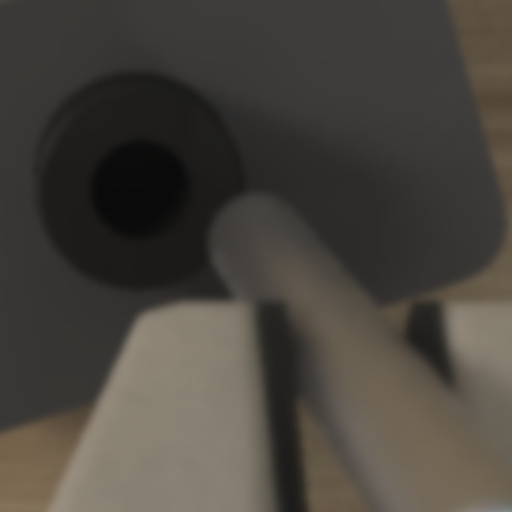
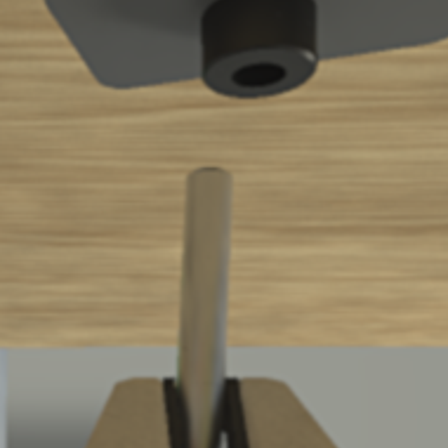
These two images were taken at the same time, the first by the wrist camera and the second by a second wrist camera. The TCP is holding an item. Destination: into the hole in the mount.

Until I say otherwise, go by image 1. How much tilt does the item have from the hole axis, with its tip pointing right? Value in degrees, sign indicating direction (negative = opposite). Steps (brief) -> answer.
Tip at [254, 238]
30 mm back along its center line: [349, 367]
If it were straight, that would be at [316, 354]
The difference has a component of 33.5 px right
At about 19.93 px/mm, that's 33.5 / 19.93 = 1.7 mm
Its tail end leans asin(1.7 / 30) = 3° that way, so its tip points left
Final answer: -3

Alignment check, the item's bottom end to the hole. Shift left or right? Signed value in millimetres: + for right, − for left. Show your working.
Tip at [254, 238], hole at [140, 189]
Gap along the axis ≈ 13.3 mm
Pushed straight in, it lands at [234, 201]
Its miss has a component of 94.6 px right
Scale that way ≈ 14.3 px/mm
Offset = 94.6 / 14.3 = 6.6 mm
Final answer: -6.6

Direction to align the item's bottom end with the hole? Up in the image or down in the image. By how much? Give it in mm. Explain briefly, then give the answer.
Tip at [254, 238], hole at [140, 189]
Gap along the axis ≈ 13.3 mm
Pushed straight in, it lands at [234, 201]
Its miss has a component of 11.9 px down in the image
Scale that way ≈ 14.16 px/mm
Offset = 11.9 / 14.16 = 0.8 mm
Final answer: Up, 0.8 mm

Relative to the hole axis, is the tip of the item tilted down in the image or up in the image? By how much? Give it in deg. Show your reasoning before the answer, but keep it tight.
Tip at [254, 238]
30 mm back along its center line: [349, 367]
If it were straight, that would be at [316, 354]
The difference has a component of 13.0 px down in the image
At about 19.32 px/mm, that's 13.0 / 19.32 = 0.7 mm
Its tail end leans asin(0.7 / 30) = 1° that way, so its tip points up in the image
Final answer: Up, 1°
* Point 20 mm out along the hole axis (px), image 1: [157, 246]
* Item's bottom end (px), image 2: [209, 174]
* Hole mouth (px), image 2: [258, 75]
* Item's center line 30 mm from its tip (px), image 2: [199, 409]
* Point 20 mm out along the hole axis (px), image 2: [261, 228]
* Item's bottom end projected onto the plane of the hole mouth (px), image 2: [208, 72]

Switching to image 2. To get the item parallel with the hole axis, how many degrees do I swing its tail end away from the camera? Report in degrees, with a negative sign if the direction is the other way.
2

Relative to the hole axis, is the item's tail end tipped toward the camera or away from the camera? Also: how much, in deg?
Toward, 2°

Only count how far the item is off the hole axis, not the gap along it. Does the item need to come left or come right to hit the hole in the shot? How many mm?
Right, 6.3 mm

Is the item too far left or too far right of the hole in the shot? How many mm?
Left, 6.3 mm
